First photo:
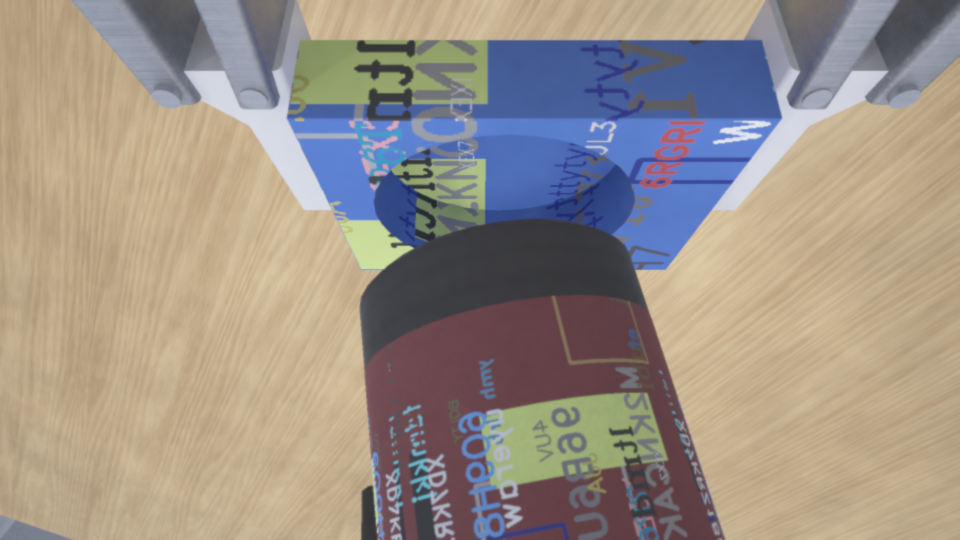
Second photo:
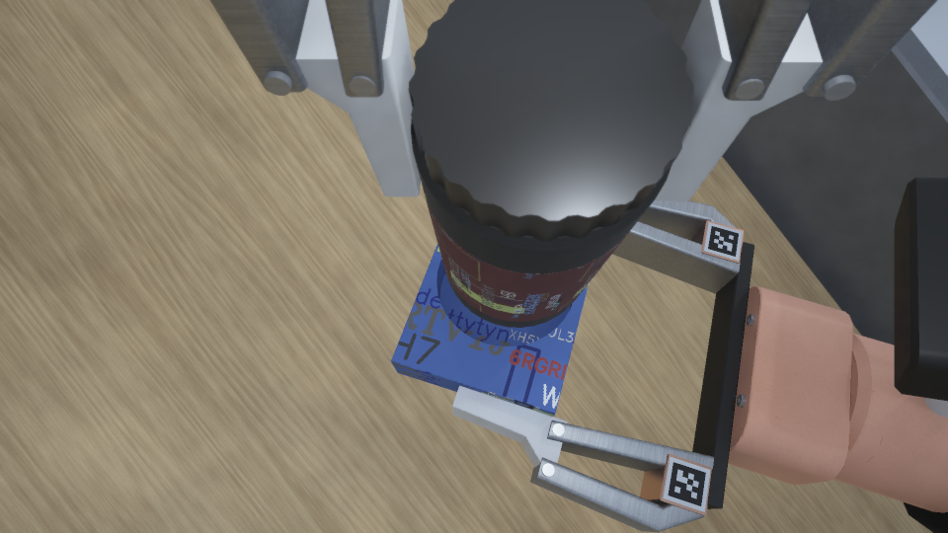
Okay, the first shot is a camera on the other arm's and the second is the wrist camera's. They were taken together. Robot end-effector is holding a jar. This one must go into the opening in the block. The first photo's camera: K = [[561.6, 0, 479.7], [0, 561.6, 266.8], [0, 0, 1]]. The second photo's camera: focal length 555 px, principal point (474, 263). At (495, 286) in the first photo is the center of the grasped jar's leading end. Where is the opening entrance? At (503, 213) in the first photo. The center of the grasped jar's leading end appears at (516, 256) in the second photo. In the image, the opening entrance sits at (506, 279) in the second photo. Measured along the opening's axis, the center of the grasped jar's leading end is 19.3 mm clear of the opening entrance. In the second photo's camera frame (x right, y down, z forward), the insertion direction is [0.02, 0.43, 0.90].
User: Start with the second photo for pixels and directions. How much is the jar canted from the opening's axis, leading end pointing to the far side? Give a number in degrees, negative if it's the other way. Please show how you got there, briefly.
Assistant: If it were straight, the jar would be seen about 27° from end-on
It's seen about 16° from end-on
Its rear end leans 27 - 16 = 11° to the near side, so its leading end points to the far side
=> 11
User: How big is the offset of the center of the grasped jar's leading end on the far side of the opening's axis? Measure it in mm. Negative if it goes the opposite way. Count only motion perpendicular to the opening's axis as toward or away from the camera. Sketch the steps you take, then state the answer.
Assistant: The second photo: leading end at (516, 256), opening at (506, 279)
The first photo: leading end at (495, 286), opening at (503, 213)
Let g be the gap along the axis, d the offset away from the second photo's camera, and s the offset to the right in the second photo
s ≈ 3.3 mm
In the second photo it looks 9.2 mm out along the axis: 0.41 g + 0.91 d - 0.02 s = 9.2
In the first photo it looks 15.4 mm out along the axis: 0.88 g + 0.08 d - 0.48 s = 15.4
Solving: g = 19.2 mm, d = 1.6 mm
=> 1.6
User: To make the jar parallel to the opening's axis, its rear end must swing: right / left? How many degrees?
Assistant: left, 1°
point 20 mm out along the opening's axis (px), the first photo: (504, 295)
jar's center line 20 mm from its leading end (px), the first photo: (513, 378)
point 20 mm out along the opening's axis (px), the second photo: (507, 258)
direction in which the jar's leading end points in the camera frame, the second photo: [0.02, 0.26, 0.96]
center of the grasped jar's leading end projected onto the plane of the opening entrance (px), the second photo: (514, 277)
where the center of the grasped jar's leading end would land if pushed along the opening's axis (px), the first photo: (494, 206)
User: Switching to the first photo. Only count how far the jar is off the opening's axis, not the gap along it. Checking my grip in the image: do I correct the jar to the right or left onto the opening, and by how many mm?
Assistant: Right, 2.0 mm
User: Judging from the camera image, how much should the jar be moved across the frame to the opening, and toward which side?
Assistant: 2.0 mm toward the right
